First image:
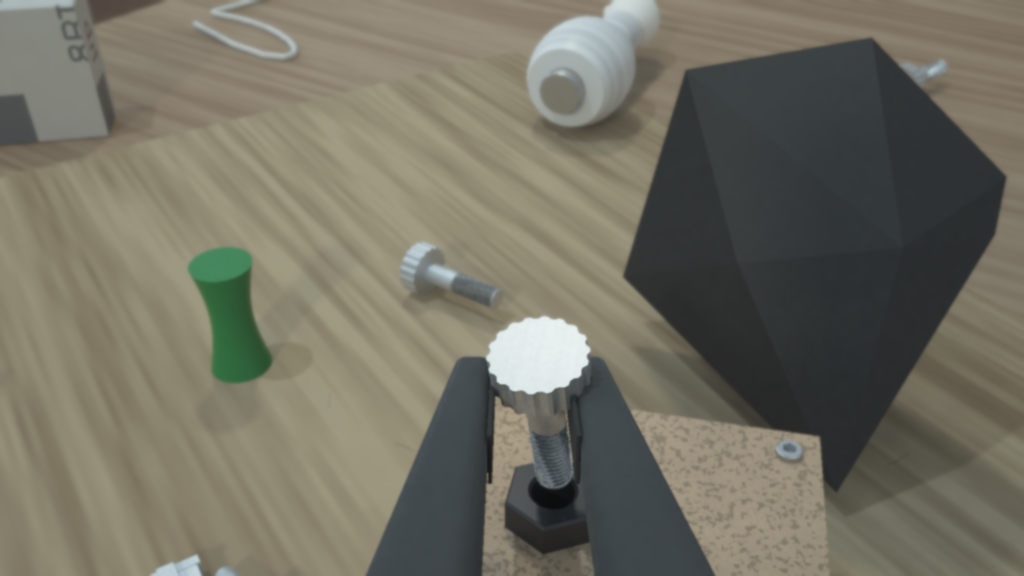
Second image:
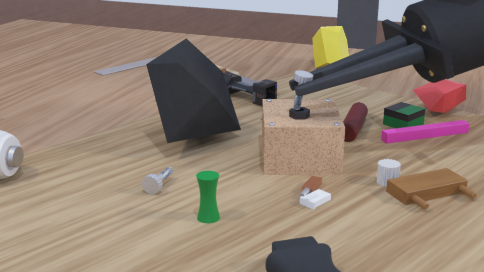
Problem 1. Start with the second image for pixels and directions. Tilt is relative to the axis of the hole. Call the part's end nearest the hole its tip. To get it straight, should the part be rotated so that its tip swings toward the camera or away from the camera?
Toward the camera

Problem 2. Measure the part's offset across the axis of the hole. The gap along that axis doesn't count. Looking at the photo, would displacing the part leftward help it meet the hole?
No

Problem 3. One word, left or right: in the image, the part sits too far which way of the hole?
left

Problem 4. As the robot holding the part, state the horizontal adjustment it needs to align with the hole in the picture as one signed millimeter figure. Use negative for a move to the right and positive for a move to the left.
-3 mm

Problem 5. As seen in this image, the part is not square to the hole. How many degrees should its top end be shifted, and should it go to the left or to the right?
10 degrees, to the left

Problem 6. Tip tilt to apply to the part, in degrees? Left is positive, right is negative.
-10°
